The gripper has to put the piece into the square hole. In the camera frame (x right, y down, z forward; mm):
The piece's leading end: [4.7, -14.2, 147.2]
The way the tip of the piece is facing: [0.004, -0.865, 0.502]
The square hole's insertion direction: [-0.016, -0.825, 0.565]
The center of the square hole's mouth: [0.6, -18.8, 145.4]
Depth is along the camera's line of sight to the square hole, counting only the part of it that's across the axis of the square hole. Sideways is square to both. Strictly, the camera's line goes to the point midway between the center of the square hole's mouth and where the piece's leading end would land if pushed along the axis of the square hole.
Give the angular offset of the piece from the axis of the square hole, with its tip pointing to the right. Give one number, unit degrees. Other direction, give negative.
1
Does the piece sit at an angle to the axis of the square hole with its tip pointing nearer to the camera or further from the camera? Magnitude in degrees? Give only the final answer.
Nearer, 4°
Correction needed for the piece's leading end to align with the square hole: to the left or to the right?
Left
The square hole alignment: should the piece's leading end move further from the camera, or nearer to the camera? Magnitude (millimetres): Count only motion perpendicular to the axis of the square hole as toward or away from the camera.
Nearer, 4 mm
